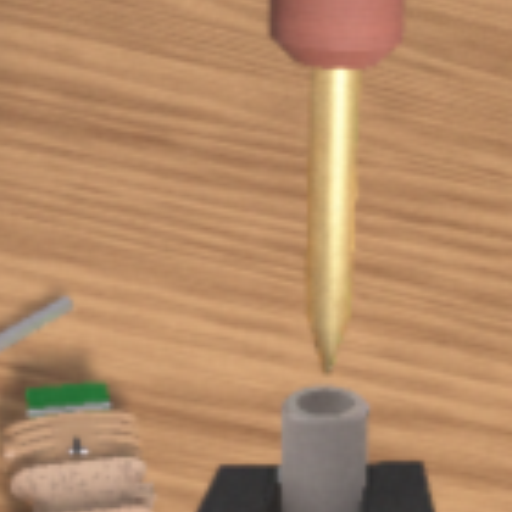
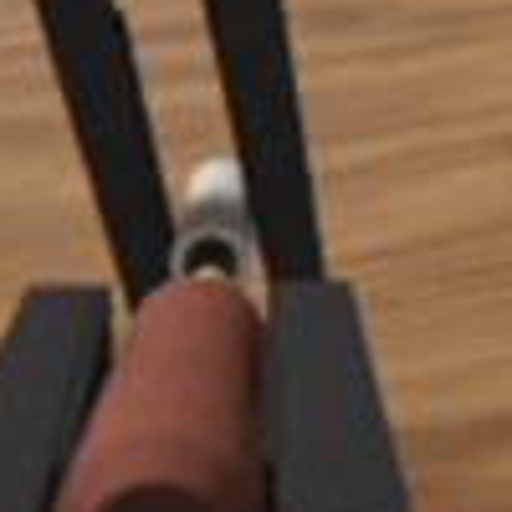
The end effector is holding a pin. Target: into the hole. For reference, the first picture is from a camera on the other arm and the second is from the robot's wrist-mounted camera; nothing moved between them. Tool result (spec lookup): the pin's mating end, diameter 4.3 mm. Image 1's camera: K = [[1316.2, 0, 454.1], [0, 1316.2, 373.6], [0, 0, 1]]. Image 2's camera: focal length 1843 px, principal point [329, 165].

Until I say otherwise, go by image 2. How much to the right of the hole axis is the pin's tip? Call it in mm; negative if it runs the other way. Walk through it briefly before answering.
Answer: Tip at [212, 279], hole at [210, 264]
Gap along the axis ≈ 2.5 mm
Pushed straight in, it lands at [213, 274]
Its miss has a component of 2.5 px right
Scale that way ≈ 10.11 px/mm
Offset = 2.5 / 10.11 = 0.2 mm
Answer: 0.2

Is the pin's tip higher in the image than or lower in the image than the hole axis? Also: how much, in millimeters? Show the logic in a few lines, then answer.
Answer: Tip at [212, 279], hole at [210, 264]
Gap along the axis ≈ 2.5 mm
Pushed straight in, it lands at [213, 274]
Its miss has a component of 10.9 px toward the bottom of the picture
Scale that way ≈ 9.95 px/mm
Offset = 10.9 / 9.95 = 1.1 mm
Answer: 1.1 mm lower
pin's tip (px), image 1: [326, 374]
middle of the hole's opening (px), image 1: [325, 402]
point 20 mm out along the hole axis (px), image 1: [330, 199]
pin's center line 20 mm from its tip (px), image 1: [332, 170]
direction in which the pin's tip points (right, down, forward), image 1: [-0.07, 0.90, 0.43]
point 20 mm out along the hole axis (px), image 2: [204, 303]
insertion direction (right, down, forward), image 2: [-0.04, -0.12, 0.99]
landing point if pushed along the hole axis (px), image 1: [326, 397]
